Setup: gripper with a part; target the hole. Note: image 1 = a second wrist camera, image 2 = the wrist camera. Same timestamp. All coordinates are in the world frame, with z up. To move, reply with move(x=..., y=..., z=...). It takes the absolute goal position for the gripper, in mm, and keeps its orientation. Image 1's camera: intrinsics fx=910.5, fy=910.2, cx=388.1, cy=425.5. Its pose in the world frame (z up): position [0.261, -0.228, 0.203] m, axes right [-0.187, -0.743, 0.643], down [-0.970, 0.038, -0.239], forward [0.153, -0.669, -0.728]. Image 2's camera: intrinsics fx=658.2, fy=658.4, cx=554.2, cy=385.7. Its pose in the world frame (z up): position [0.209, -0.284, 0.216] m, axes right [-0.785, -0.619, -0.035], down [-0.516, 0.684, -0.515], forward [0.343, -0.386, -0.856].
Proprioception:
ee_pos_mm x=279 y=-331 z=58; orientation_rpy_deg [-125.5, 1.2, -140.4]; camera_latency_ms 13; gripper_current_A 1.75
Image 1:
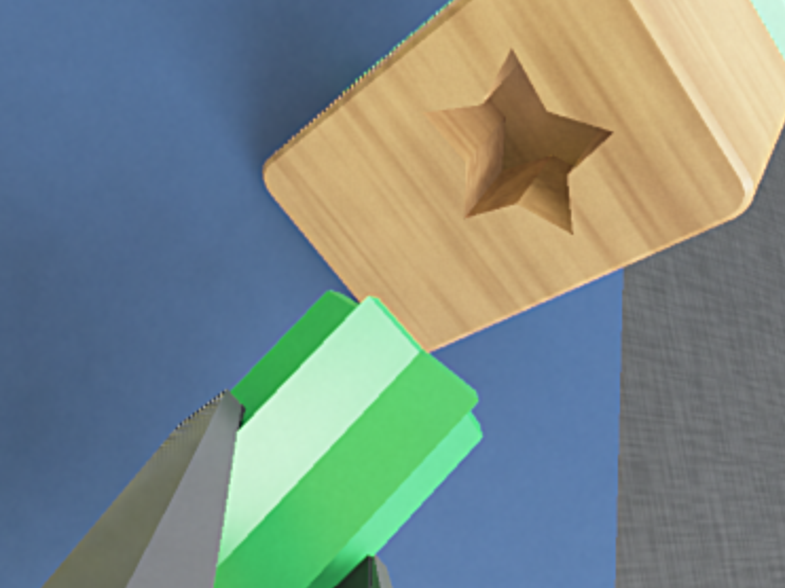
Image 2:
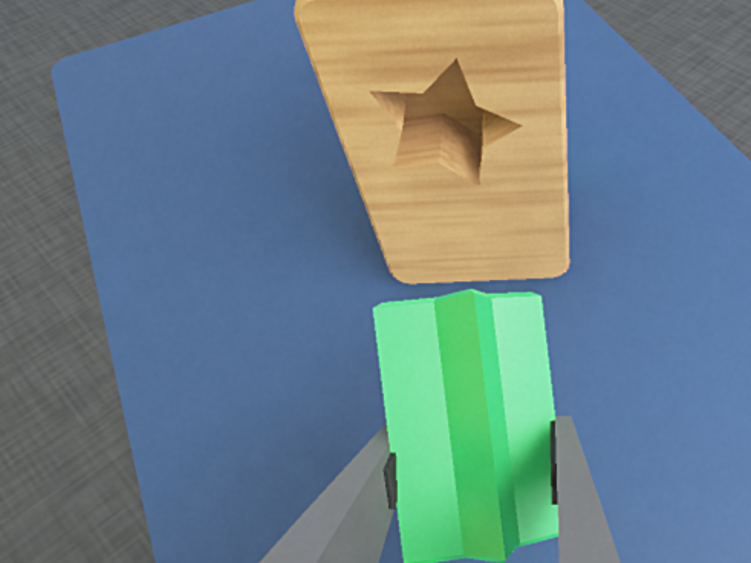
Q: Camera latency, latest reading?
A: 13 ms
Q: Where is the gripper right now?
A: x=279 y=-331 z=58
